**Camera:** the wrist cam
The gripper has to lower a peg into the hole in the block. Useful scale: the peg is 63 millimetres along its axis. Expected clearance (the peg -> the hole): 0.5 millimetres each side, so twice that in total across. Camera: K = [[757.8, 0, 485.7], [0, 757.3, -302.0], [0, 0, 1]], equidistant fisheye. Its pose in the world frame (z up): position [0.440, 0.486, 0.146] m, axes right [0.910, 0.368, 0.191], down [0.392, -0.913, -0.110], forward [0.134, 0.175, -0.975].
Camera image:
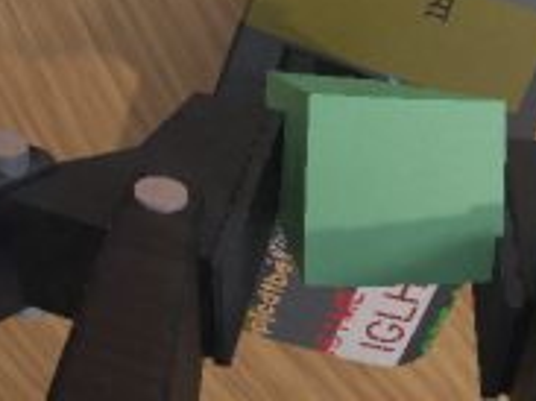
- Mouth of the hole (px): (318, 113)
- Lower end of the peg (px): (317, 127)
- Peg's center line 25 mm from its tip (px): (340, 145)
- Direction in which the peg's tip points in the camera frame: [-0.33, 0.43, 0.84]
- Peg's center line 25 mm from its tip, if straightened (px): (315, 203)
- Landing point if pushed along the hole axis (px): (318, 113)
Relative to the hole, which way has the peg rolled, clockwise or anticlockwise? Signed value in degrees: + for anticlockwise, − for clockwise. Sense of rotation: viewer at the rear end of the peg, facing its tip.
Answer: 15
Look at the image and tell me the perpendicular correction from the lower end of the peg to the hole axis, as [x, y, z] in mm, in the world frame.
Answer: [0.0, 0.0, 0.0]
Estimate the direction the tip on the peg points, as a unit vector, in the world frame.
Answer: [-0.02, -0.37, -0.93]
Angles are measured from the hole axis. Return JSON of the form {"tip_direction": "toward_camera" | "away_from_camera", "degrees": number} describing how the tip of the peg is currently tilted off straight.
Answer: {"tip_direction": "away_from_camera", "degrees": 21}
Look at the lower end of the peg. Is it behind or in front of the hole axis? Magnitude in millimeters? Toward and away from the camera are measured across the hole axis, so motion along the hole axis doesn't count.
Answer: 0 mm
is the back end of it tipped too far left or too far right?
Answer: right
